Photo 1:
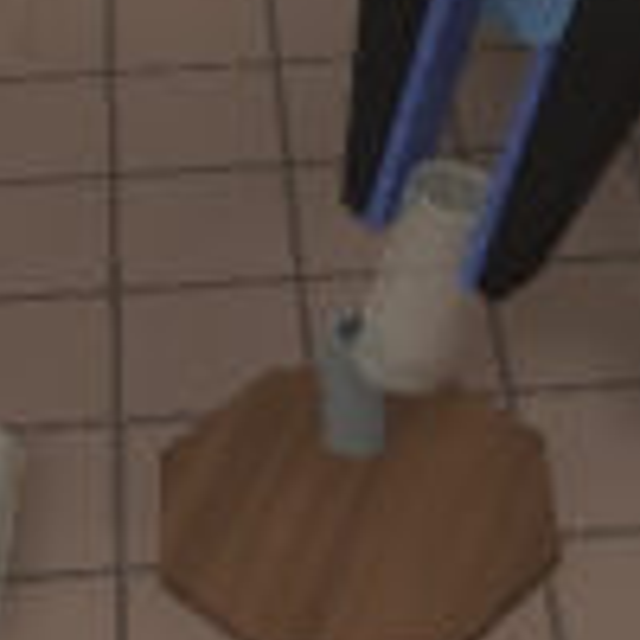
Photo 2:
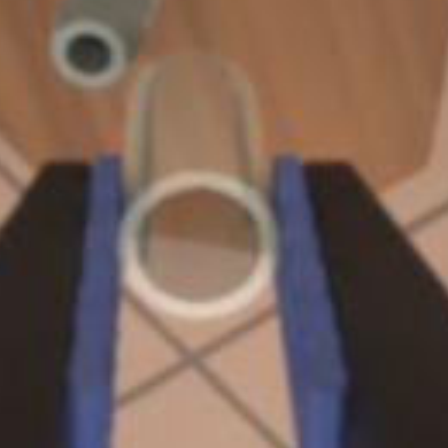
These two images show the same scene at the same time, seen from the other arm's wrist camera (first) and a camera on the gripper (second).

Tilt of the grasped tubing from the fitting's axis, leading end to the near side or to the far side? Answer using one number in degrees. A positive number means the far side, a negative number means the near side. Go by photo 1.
-4
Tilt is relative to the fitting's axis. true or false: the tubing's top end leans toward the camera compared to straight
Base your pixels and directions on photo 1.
false
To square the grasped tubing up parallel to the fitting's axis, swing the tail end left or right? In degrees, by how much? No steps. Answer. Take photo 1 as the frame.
Left, 14°
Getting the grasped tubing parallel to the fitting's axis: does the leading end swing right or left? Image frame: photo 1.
Right
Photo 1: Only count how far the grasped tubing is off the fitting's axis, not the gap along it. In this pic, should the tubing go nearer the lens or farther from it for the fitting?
Farther
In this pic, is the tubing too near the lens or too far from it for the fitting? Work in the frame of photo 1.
Too near
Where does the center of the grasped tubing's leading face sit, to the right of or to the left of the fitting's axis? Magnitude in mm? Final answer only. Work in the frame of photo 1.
Right, 5.7 mm
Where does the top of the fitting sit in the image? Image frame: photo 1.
(353, 329)
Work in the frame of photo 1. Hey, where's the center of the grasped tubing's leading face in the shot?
(399, 364)
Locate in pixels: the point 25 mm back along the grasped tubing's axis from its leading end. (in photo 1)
(452, 206)
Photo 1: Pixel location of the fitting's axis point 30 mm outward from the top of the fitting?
(349, 143)
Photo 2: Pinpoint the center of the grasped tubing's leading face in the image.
(192, 108)
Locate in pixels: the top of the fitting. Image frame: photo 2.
(88, 54)
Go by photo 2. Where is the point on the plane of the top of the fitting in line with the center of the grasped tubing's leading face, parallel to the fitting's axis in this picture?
(195, 97)
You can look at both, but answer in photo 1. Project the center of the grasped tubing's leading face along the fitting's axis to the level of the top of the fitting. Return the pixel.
(399, 376)
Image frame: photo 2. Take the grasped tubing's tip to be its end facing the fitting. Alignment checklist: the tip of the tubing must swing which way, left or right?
right
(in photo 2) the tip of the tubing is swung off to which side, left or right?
left
